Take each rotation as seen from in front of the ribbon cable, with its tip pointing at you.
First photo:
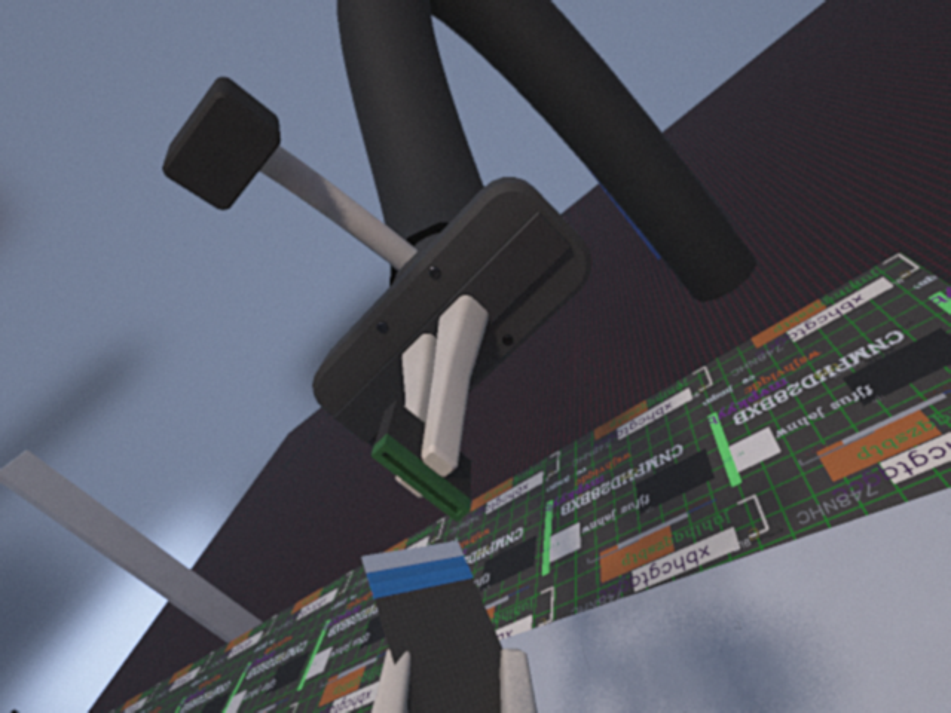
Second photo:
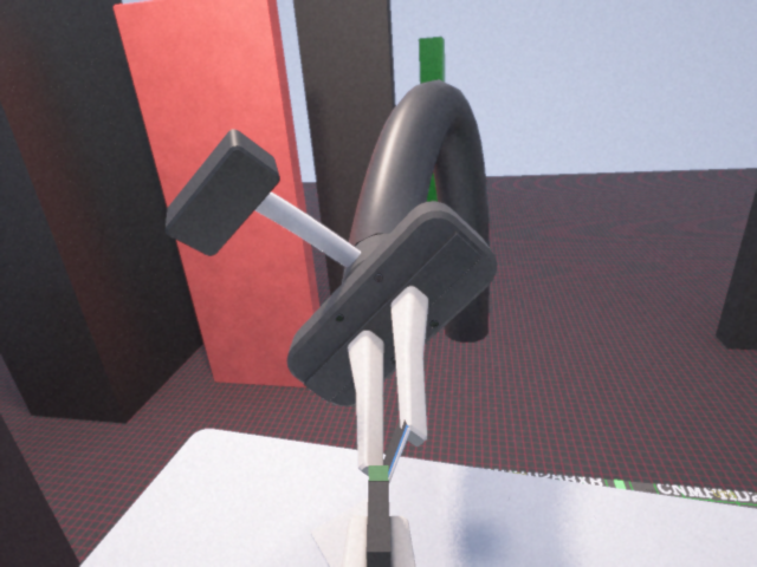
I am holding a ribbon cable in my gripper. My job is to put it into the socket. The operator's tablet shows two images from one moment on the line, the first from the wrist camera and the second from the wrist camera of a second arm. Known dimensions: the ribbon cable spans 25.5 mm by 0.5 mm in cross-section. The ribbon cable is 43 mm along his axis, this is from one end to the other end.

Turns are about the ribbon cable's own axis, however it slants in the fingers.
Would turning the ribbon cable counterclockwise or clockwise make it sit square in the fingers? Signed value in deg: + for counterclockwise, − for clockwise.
-25

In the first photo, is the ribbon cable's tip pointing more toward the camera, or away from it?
away

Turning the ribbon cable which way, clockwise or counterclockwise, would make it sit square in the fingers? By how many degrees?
clockwise, 25 degrees
